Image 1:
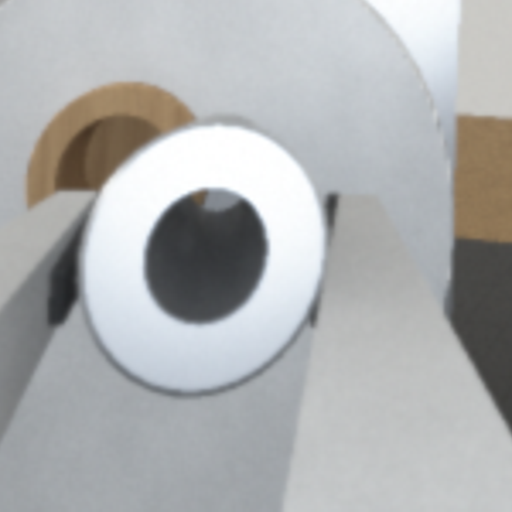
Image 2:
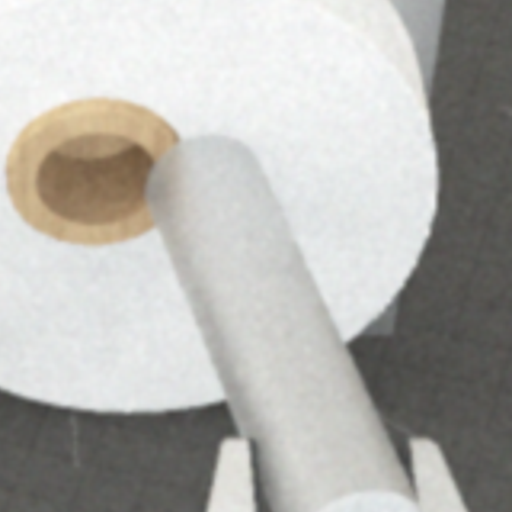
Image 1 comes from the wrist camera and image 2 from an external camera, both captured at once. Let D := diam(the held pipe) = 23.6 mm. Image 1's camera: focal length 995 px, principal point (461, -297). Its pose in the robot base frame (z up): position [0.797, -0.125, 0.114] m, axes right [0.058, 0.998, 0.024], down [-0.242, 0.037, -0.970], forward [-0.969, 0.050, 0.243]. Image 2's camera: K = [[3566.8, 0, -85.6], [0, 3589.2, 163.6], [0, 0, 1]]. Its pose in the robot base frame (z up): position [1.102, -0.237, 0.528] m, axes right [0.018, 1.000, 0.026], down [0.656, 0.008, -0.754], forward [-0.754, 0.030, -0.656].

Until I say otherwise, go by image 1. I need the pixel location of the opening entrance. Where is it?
(116, 178)
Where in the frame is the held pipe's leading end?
(219, 177)
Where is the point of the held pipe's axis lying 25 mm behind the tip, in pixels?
(217, 186)
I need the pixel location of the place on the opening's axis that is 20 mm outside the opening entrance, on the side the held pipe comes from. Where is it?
(85, 203)
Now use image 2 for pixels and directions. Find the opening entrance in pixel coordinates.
(97, 179)
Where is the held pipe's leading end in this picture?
(204, 185)
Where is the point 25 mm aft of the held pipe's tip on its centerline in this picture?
(235, 257)
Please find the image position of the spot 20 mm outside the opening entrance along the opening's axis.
(103, 248)
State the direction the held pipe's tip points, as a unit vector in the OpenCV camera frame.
[-0.17, -0.54, 0.83]
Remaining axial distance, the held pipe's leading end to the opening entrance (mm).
2.6 mm
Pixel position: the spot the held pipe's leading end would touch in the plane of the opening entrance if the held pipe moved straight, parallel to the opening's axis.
(203, 176)
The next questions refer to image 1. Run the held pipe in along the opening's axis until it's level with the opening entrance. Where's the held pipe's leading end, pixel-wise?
(221, 174)
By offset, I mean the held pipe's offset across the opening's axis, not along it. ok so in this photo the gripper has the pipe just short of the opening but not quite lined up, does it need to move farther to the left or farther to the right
farther to the left
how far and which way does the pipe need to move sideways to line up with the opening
20.8 mm left
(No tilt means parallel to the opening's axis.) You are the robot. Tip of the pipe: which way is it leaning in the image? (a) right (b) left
b
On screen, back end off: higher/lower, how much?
Higher, 8°
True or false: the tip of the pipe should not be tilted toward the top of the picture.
False
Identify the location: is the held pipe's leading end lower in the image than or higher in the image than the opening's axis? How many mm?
0.5 mm higher
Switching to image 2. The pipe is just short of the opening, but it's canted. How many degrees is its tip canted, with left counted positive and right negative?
+10°
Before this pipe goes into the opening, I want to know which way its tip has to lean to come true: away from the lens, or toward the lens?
Toward the lens
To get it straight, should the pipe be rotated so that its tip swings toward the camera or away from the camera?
Toward the camera
